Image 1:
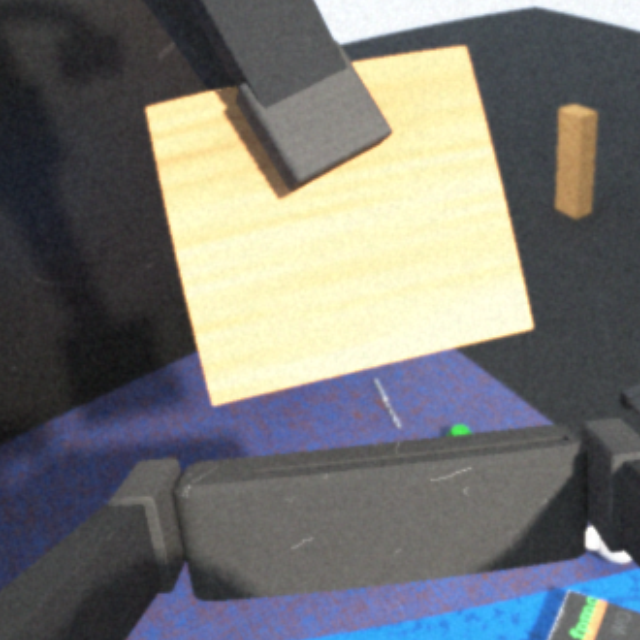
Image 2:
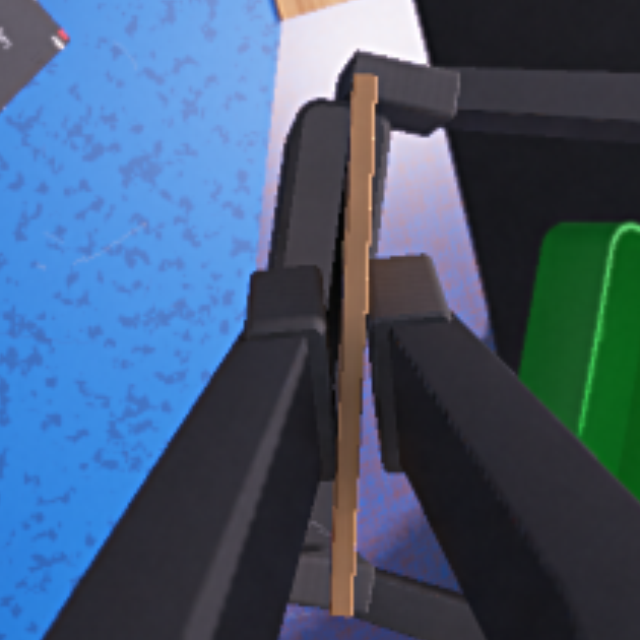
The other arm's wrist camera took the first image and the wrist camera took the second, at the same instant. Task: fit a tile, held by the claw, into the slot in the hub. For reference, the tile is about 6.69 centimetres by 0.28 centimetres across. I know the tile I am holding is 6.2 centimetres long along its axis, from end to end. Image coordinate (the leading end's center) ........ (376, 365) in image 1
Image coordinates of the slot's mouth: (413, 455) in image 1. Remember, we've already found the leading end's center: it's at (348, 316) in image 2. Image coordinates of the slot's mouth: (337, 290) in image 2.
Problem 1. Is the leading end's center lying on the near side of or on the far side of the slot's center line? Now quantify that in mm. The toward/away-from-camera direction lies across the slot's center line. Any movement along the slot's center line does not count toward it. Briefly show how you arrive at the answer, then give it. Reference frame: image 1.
Leading end at (376, 365), slot at (413, 455)
Gap along the axis ≈ 19.7 mm
Pushed straight in, it lands at (384, 458)
Its miss has a component of 0.7 px to the near side
Scale that way ≈ 1.53 px/mm
Offset = 0.7 / 1.53 = 0.5 mm
Final answer: near side, 0.5 mm
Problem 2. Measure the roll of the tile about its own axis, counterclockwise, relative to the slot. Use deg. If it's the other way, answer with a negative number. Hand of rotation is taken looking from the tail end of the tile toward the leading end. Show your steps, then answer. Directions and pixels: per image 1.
Across its leading end, its midline runs from (213, 405) to (530, 328)
Matched to the slot, that would run from (215, 403) to (534, 328)
So it's rolled about 5° counterclockwise
Final answer: 5
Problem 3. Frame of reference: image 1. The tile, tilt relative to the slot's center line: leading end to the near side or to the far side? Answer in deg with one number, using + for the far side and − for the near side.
-6
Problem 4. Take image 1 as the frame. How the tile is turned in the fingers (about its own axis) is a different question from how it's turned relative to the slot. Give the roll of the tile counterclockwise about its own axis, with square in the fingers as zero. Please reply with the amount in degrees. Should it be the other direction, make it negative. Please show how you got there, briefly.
Across its leading end, its midline runs from (213, 405) to (530, 328)
Square in the fingers, that would run from (213, 407) to (521, 328)
So it's rolled about 8° clockwise
Final answer: -8
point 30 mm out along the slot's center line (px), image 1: (401, 311)
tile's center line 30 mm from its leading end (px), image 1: (342, 219)
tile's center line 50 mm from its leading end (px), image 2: (351, 343)
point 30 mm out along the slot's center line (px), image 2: (361, 278)
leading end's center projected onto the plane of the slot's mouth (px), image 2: (333, 321)
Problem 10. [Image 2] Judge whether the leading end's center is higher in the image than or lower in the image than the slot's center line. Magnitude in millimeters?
lower, 5.9 mm
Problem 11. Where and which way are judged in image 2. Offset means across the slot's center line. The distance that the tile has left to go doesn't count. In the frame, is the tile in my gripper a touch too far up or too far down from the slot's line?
down
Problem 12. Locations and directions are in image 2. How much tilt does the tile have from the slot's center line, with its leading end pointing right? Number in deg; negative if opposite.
7
